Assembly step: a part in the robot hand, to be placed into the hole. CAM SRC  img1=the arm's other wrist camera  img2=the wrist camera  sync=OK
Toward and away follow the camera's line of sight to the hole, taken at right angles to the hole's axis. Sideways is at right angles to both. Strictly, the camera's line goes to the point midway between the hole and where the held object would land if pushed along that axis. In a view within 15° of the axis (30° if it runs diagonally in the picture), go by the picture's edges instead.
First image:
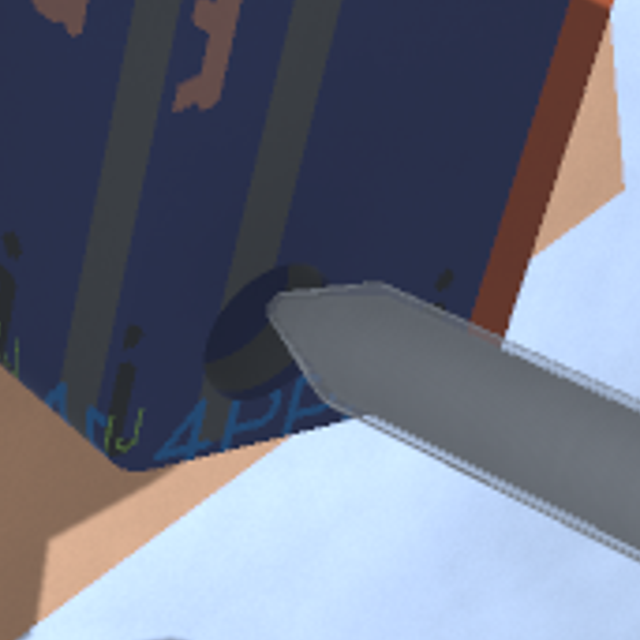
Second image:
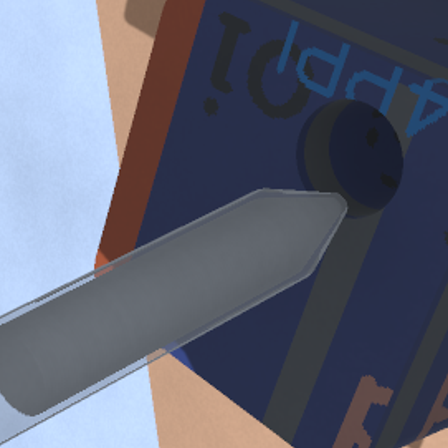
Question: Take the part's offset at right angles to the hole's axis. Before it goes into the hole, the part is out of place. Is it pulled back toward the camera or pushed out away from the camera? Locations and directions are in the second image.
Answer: Pushed out
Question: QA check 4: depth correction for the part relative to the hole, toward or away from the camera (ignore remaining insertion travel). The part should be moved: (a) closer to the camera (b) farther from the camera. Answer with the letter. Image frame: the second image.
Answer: a
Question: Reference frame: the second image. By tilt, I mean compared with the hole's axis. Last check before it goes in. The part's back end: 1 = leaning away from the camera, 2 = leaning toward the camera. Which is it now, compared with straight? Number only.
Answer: 1
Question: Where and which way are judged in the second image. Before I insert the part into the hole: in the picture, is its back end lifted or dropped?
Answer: Dropped
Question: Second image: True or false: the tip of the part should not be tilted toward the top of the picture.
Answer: True
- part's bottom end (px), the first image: (280, 307)
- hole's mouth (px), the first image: (271, 333)
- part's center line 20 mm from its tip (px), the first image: (445, 386)
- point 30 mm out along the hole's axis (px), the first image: (506, 519)
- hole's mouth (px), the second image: (347, 159)
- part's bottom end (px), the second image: (337, 204)
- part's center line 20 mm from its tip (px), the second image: (216, 267)
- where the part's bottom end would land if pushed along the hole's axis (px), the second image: (350, 201)
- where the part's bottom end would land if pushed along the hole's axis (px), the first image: (262, 293)
